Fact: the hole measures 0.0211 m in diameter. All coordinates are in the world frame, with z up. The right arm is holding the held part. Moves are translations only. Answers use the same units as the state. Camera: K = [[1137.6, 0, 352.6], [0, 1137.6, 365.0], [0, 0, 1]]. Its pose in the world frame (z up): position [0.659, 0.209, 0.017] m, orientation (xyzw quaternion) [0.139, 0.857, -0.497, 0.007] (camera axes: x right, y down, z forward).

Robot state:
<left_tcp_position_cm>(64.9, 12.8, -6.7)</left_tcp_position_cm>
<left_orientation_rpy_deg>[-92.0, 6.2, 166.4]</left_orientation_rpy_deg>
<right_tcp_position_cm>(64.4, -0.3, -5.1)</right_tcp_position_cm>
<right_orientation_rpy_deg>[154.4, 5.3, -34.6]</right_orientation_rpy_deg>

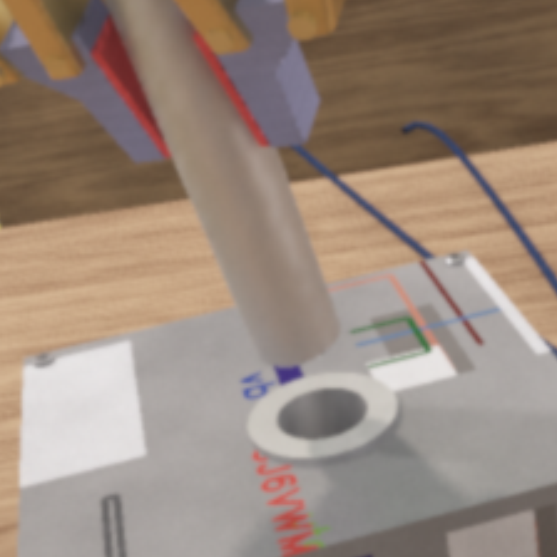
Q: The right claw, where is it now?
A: (64.4, -0.3, -5.1)
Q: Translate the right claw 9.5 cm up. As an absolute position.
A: (64.4, -0.3, 4.4)
